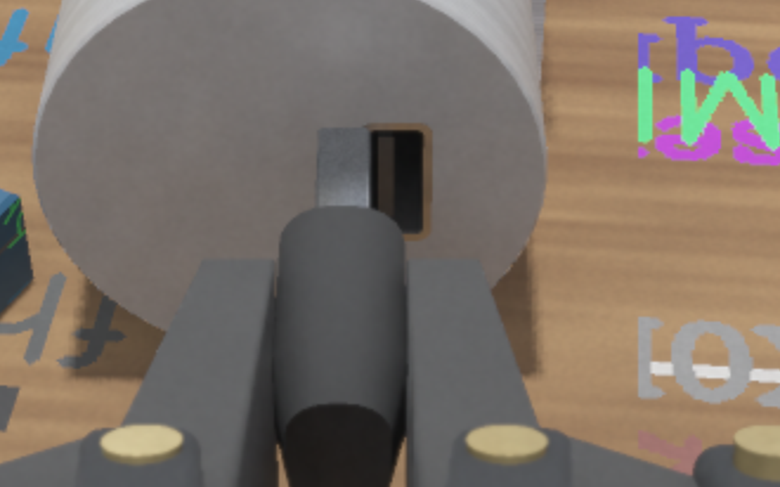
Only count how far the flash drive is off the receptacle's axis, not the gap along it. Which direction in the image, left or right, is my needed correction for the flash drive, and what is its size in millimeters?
Right, 4.6 mm
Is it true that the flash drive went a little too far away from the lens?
No
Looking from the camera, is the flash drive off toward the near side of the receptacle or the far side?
Near side
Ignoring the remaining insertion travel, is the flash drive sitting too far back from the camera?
No.
